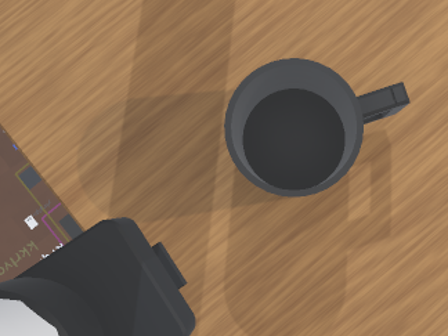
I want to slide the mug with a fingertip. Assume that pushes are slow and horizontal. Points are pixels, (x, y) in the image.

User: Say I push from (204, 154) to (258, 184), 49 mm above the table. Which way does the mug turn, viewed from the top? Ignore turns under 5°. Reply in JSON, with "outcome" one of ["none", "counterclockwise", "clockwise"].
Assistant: {"outcome": "counterclockwise"}

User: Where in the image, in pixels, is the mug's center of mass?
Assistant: (304, 131)

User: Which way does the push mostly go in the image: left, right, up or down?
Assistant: right
